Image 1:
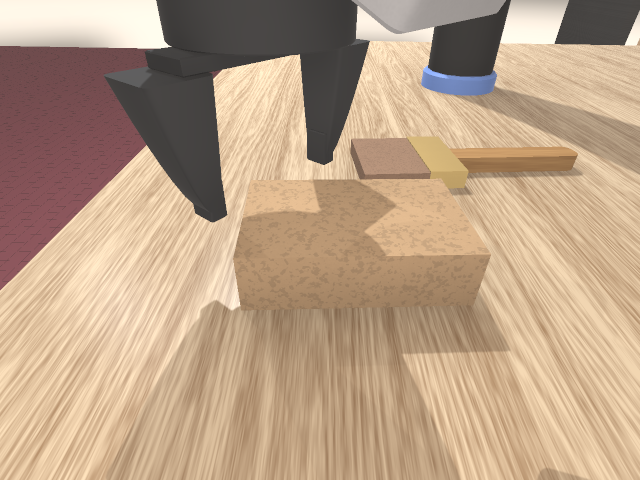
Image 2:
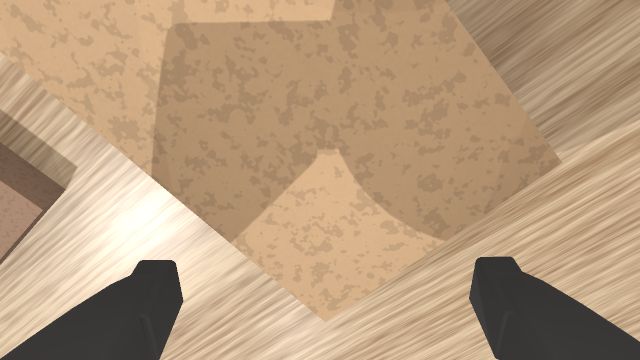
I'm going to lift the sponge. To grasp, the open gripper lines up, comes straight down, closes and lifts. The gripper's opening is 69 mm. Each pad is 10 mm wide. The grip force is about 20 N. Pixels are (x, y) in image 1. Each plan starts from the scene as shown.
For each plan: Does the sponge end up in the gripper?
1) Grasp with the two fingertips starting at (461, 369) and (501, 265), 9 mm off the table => No
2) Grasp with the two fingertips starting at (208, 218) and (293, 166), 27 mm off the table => No
